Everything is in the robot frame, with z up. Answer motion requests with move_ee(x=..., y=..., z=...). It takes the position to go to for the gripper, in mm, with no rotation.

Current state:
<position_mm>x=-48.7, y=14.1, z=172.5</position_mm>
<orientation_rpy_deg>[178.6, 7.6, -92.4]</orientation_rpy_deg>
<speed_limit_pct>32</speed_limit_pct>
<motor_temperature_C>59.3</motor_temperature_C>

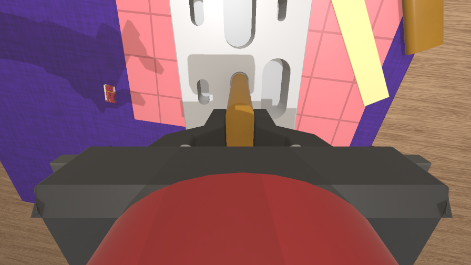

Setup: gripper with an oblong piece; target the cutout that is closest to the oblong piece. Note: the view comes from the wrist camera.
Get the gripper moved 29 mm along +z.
move_ee(x=-48.7, y=14.1, z=201.5)
